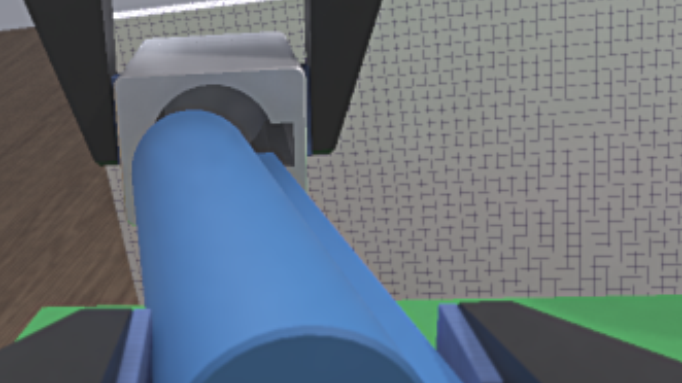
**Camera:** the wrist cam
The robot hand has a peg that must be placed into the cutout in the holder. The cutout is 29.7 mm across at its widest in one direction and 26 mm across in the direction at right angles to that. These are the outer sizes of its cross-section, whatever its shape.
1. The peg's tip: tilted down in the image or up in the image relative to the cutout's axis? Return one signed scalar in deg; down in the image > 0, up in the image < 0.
1
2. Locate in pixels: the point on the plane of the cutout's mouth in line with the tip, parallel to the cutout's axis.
(195, 148)
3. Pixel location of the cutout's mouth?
(212, 149)
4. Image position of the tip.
(192, 171)
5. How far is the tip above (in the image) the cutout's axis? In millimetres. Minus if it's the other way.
0.0
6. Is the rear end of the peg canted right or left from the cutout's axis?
Right
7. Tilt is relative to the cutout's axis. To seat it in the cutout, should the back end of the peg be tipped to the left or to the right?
left
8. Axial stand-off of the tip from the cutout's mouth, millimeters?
Can't tell exactly when looking along the axis: probably 5 to 27 mm. A side view would settle it.
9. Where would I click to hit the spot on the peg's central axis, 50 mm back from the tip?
(220, 243)
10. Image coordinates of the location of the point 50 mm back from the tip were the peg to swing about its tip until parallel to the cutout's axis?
(181, 252)
